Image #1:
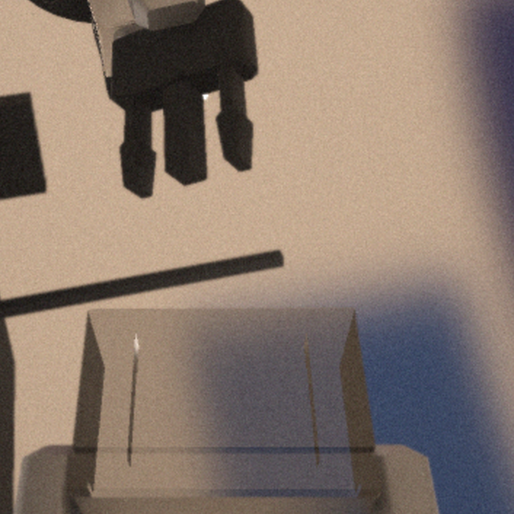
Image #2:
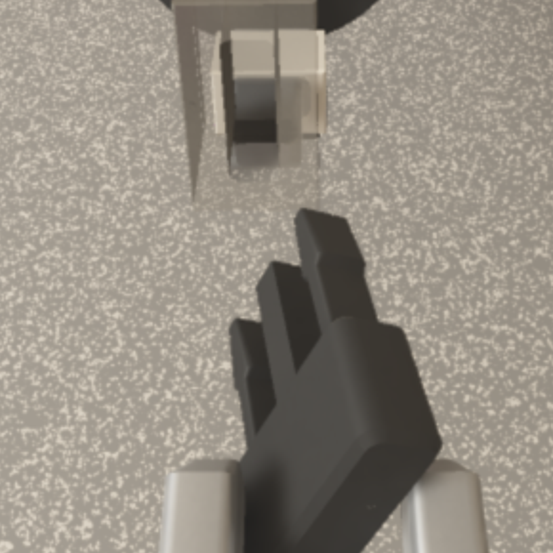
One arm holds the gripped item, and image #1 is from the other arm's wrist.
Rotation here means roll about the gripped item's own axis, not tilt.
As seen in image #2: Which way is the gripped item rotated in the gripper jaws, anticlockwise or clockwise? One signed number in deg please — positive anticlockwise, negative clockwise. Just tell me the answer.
-27
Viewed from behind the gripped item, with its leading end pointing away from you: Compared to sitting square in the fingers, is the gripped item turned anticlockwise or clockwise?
clockwise
